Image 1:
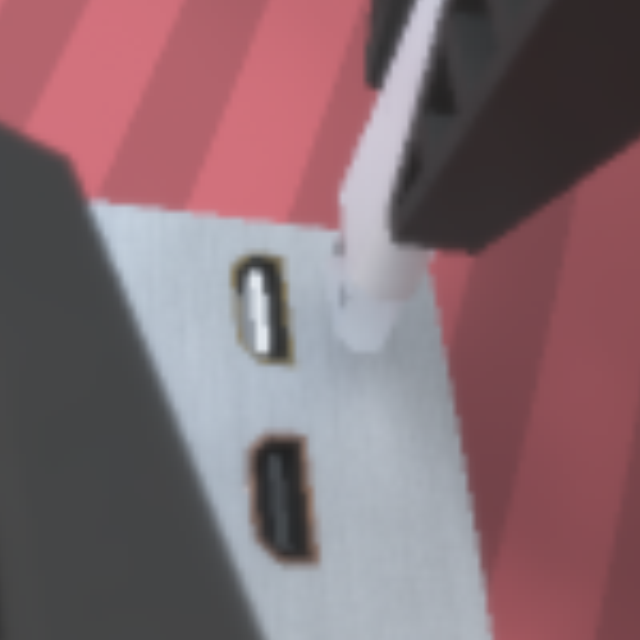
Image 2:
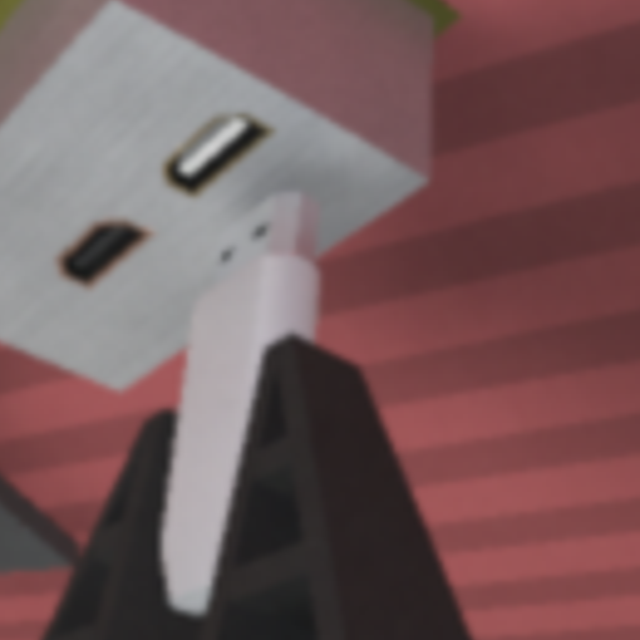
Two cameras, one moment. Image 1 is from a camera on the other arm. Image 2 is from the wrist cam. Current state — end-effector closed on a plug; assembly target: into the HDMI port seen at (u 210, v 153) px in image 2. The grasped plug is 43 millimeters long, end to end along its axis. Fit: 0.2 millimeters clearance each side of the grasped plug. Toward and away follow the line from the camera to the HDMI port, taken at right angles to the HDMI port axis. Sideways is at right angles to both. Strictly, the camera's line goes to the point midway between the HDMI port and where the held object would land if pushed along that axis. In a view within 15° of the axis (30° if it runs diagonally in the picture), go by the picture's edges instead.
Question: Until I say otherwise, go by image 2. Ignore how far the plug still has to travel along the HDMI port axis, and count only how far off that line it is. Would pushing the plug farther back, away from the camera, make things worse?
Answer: Yes
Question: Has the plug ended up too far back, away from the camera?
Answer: Yes
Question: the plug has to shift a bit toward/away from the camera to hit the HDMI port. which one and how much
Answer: toward, 5.5 mm
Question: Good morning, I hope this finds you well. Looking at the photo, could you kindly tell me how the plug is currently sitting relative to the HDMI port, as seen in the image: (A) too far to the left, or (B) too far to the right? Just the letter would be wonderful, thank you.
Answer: B
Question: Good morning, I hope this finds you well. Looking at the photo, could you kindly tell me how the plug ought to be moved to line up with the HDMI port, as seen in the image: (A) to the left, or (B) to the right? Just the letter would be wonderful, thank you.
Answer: A
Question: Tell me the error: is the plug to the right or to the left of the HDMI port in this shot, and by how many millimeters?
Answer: To the right, 6.7 millimeters
